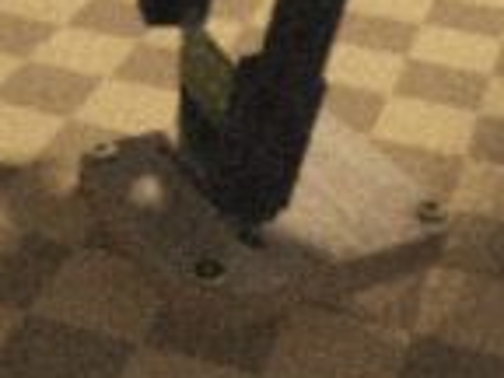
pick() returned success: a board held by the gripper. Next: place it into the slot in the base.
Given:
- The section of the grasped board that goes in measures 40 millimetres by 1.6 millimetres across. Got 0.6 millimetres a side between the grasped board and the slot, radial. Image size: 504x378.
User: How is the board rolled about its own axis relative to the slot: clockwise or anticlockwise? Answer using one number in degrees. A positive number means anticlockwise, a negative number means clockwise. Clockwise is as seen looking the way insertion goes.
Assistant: -11
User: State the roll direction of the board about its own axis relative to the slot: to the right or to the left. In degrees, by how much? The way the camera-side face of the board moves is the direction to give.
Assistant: 11 degrees left
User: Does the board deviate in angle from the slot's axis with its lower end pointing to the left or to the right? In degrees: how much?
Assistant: 2 degrees right
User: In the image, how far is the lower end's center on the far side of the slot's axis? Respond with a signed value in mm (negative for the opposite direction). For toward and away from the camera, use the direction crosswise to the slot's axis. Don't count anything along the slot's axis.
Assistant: 0.0
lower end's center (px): (209, 189)
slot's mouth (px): (208, 193)
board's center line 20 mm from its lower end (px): (212, 101)
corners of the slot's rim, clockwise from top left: (155, 146), (167, 143), (267, 246), (255, 250)
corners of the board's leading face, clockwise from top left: (176, 143), (183, 142), (246, 242), (238, 243)
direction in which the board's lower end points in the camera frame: [-0.04, 0.92, 0.40]
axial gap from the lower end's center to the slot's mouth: 1.0 mm
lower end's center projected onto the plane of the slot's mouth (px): (208, 193)
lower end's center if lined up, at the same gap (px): (208, 189)
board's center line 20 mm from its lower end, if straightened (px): (215, 103)
